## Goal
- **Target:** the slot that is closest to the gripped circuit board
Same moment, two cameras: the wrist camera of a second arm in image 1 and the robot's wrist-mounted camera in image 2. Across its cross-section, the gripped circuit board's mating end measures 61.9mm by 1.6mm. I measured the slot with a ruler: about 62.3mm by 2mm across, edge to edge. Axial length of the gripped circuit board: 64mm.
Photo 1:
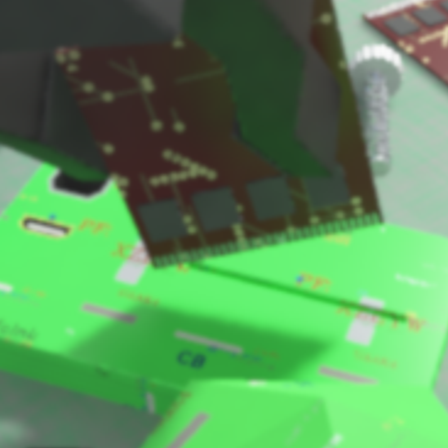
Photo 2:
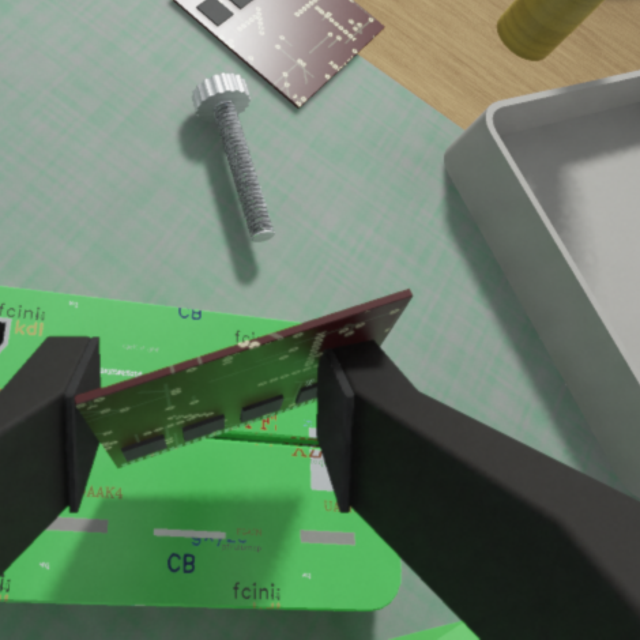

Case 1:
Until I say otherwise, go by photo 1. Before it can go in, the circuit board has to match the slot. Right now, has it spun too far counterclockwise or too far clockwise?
counterclockwise

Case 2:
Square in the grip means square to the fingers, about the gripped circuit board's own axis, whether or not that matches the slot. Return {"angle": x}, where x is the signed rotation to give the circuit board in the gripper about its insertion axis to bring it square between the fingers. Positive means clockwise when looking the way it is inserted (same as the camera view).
{"angle": 18}

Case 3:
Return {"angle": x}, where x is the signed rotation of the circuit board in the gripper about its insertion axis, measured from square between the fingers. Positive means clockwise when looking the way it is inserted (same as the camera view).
{"angle": -18}

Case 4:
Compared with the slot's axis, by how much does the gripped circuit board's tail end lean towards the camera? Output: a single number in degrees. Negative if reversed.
-4

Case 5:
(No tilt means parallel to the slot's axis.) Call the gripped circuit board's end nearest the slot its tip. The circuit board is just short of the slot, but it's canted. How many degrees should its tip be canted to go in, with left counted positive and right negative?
+15°

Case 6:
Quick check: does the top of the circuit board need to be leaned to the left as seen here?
No.

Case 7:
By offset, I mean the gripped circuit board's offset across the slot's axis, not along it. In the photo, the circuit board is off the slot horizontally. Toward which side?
The left side

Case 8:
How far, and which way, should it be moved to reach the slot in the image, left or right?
7.2 mm right

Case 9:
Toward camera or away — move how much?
2.0 mm toward the camera.

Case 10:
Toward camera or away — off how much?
2.0 mm away from the camera.

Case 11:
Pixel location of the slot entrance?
(294, 290)

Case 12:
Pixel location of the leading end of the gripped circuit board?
(267, 246)

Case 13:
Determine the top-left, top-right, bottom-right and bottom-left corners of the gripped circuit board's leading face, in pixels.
(158, 266), (380, 221), (380, 225), (158, 270)

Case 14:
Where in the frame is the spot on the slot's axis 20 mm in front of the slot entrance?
(295, 236)

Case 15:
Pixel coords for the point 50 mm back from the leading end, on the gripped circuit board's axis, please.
(210, 78)

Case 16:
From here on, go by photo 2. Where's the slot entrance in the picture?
(246, 437)

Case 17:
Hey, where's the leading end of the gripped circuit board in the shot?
(236, 425)

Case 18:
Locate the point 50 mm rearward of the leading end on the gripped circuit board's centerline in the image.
(245, 368)

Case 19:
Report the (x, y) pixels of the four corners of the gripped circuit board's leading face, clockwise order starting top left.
(120, 461), (345, 384), (348, 390), (121, 467)

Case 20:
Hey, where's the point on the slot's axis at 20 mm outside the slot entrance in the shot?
(272, 421)

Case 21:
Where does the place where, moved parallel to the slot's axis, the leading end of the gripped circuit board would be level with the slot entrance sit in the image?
(220, 437)

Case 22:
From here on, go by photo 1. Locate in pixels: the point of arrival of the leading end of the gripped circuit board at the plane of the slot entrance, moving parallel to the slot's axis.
(267, 285)
